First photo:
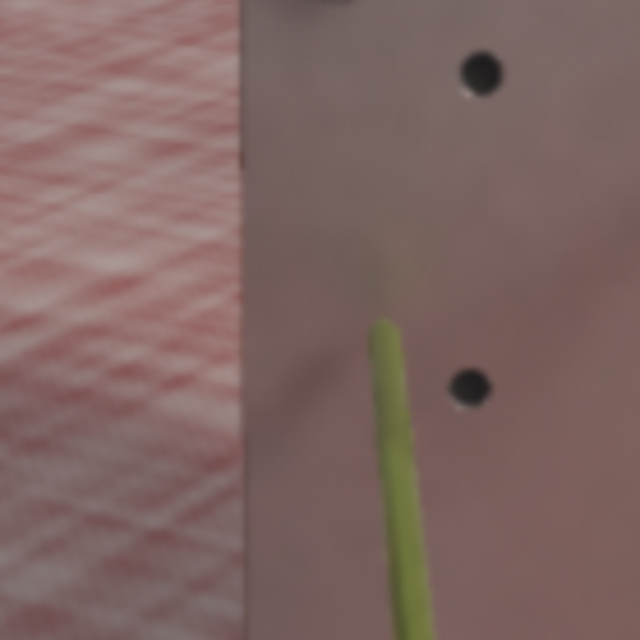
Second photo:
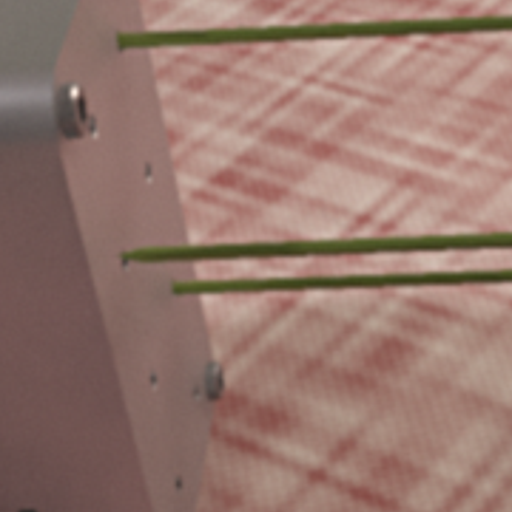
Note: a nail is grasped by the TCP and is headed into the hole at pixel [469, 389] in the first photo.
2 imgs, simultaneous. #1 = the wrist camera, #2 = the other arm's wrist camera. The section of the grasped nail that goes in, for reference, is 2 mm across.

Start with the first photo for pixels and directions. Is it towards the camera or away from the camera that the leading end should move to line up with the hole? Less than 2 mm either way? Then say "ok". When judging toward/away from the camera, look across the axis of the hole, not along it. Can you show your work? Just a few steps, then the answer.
The first photo: leading end at (382, 320), hole at (469, 389)
The second photo: leading end at (118, 256), hole at (125, 260)
Let g be the gap along the axis, d the offset away from the first photo's camera, and s the offset to the right in the first photo
s ≈ -5.0 mm
In the first photo it looks -5.0 mm out along the axis: 0.36 g + 0.93 d + 0.04 s = -5.0
In the second photo it looks -0.8 mm out along the axis: 0.97 g + 0.16 d + 0.17 s = -0.8
Solving: g = 1.0 mm, d = -5.5 mm
Final answer: away
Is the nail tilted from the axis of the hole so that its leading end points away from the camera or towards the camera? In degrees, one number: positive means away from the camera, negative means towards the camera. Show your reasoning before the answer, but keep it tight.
Leading end at (382, 320)
30 mm back along its center line: (402, 524)
If it were straight, that would be at (393, 520)
The difference has a component of 4.4 px away from the camera
At about 18.08 px/mm, that's 4.4 / 18.08 = 0.2 mm
Its rear end leans asin(0.2 / 30) = 0° that way
Final answer: 0
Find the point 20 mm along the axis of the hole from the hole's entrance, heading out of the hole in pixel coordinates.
(488, 520)
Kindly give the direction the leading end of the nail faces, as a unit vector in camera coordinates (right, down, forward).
[0.00, -0.47, 0.88]
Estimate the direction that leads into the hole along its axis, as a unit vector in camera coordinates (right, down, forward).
[0.01, -0.47, 0.89]
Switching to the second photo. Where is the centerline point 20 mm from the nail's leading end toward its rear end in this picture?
(283, 249)
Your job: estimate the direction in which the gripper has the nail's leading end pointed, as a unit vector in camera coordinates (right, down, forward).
[-1.00, 0.03, 0.05]
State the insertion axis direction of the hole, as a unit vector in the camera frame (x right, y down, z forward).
[-1.00, 0.03, 0.07]
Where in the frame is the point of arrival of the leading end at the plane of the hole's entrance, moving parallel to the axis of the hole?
(110, 256)
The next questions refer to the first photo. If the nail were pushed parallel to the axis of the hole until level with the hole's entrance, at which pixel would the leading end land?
(381, 314)
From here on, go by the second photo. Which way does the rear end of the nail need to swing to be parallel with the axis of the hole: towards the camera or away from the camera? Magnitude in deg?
1 degree towards
